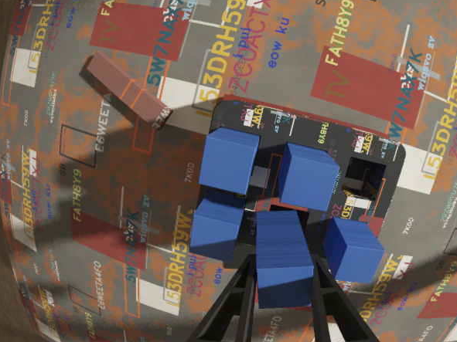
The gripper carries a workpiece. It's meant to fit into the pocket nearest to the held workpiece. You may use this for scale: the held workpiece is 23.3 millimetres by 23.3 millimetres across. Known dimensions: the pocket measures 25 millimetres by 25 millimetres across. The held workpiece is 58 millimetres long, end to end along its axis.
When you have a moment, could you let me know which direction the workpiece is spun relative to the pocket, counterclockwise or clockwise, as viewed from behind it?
Counterclockwise
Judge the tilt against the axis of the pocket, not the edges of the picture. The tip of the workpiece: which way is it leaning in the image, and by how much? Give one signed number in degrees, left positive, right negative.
3°
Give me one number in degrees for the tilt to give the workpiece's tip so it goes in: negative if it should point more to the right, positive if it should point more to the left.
-3°
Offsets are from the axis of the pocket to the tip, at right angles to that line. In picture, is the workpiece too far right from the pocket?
No
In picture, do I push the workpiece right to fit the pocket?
Yes
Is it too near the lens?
Yes
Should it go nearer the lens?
No
